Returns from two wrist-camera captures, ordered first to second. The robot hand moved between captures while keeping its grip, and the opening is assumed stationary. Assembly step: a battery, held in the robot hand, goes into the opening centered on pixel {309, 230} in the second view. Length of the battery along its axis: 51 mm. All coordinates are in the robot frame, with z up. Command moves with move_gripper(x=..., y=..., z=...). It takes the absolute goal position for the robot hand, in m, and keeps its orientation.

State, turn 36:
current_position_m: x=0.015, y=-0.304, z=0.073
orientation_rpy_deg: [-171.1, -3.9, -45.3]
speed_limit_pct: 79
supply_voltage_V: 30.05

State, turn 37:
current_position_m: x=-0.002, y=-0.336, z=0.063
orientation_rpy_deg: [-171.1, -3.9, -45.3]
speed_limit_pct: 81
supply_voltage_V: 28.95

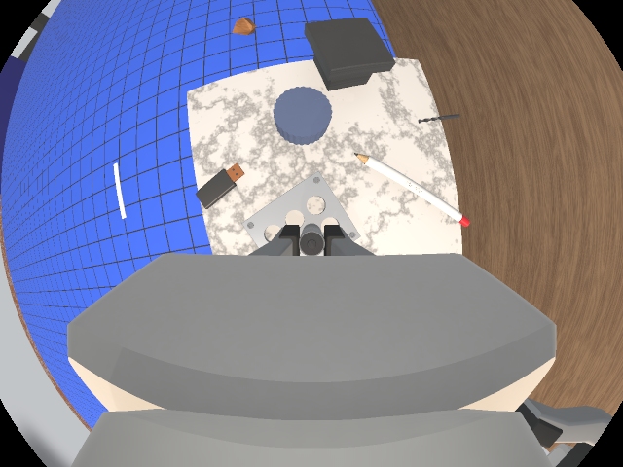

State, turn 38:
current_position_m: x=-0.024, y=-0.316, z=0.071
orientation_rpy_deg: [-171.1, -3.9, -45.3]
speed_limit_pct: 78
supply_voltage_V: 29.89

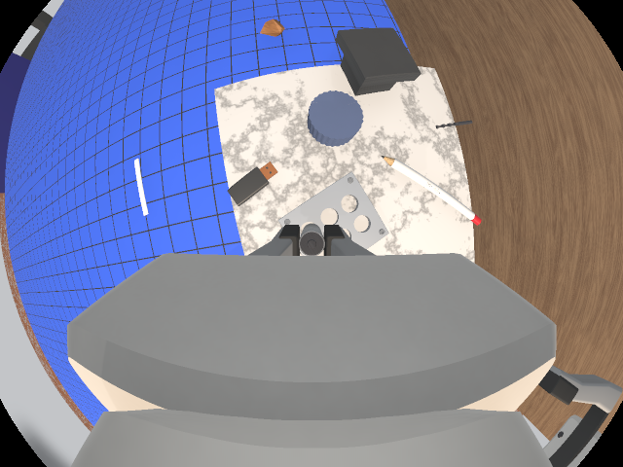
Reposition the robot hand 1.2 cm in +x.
move_gripper(x=-0.012, y=-0.316, z=0.071)
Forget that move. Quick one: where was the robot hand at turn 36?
x=0.015, y=-0.304, z=0.073
